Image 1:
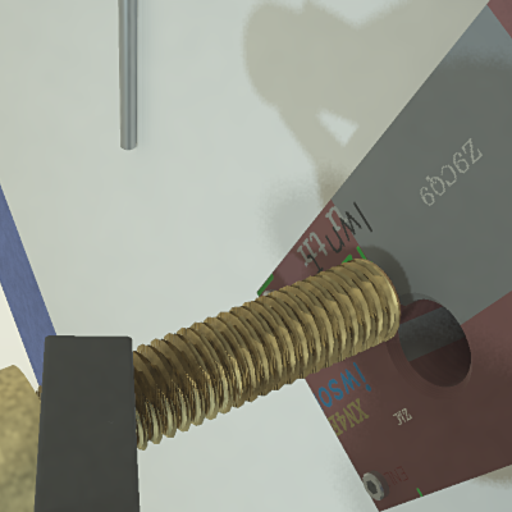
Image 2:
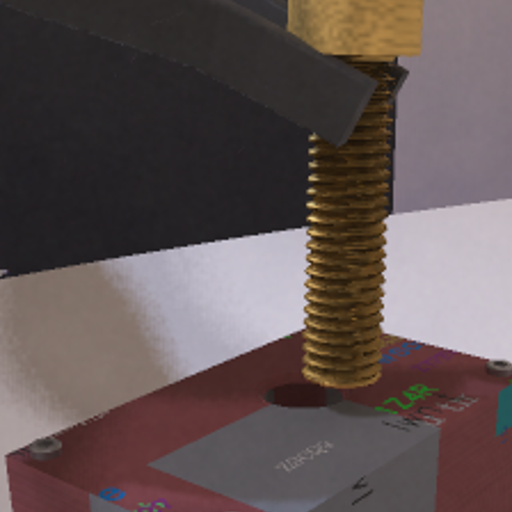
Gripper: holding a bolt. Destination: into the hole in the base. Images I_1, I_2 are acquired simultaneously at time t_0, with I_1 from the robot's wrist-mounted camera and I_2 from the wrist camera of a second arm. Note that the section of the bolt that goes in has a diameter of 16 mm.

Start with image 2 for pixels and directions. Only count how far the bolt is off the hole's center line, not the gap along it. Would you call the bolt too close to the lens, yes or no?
Yes
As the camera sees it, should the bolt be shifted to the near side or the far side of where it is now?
the far side
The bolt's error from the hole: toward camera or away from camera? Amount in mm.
Toward camera, 8.5 mm.
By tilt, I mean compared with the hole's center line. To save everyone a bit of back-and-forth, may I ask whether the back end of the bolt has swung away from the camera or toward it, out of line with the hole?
Away
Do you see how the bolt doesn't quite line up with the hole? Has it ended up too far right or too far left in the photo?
It's ended up too far right.
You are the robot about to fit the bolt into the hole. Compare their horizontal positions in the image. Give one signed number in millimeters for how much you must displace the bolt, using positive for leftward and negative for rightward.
+7.7 mm
